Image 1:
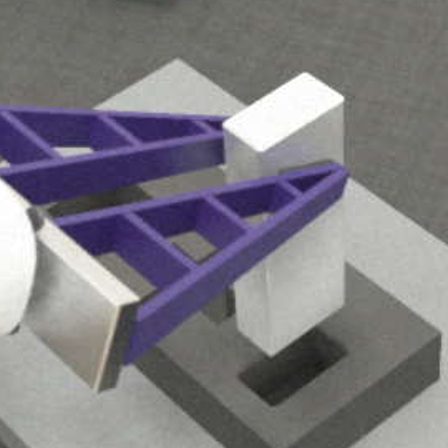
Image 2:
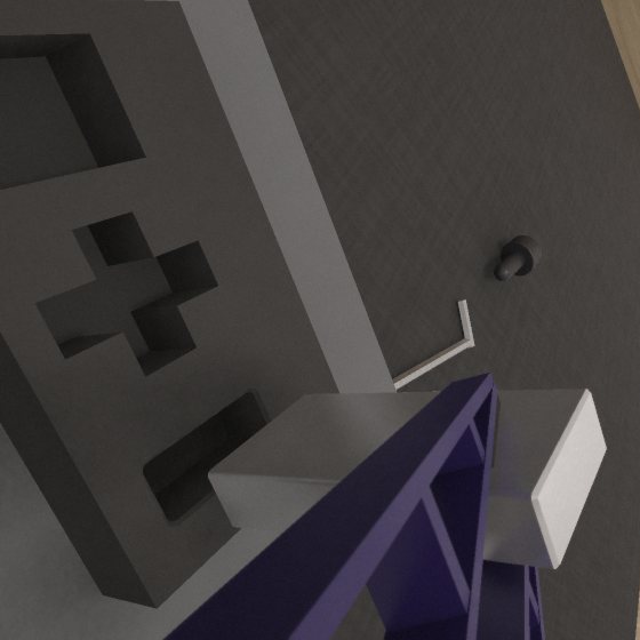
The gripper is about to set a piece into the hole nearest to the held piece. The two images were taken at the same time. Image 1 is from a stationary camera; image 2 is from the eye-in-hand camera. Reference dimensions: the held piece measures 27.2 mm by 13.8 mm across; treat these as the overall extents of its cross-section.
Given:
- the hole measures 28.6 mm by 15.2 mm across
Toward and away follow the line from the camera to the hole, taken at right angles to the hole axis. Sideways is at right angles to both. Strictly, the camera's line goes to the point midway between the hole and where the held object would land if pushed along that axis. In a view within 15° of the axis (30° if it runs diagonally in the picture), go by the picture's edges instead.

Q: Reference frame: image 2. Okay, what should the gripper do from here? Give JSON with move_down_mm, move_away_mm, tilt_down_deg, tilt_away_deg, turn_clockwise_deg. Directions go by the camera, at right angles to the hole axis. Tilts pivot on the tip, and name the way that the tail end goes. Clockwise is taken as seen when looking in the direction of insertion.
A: {"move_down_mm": -0.1, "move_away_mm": -0.1, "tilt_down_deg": 0, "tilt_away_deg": 0, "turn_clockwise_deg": 0}
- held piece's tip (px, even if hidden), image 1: (291, 317)
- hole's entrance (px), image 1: (292, 363)
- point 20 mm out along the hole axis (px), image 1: (290, 314)
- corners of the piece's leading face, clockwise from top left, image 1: (239, 329), (310, 280), (342, 305), (271, 355)
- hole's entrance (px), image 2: (216, 452)
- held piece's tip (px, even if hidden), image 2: (271, 455)
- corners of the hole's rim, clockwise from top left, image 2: (142, 468), (253, 389), (276, 439), (172, 525)
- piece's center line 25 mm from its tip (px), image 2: (356, 459)
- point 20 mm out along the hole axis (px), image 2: (274, 454)
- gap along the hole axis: 0.019 m
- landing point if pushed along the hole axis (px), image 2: (216, 452)
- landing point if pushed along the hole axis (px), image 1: (292, 363)
